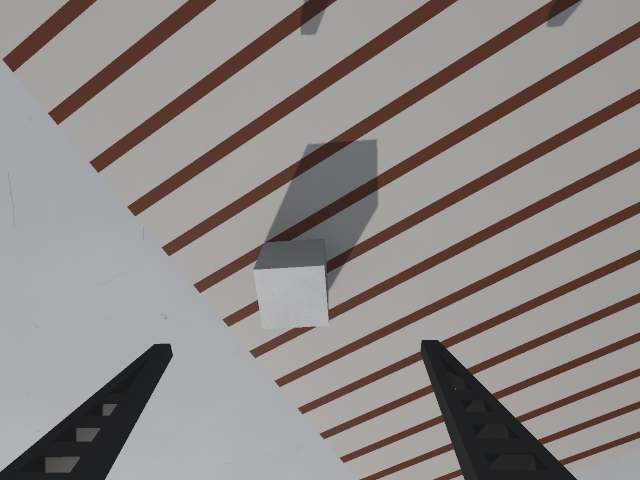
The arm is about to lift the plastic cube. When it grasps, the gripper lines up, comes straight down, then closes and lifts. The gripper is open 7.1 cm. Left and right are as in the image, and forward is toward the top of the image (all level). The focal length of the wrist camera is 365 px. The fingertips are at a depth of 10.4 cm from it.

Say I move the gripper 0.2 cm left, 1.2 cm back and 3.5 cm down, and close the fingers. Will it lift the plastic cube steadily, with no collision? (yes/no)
yes

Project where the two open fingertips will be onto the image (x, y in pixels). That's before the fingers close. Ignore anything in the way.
(207, 315) and (390, 312)

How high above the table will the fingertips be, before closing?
1.9 cm
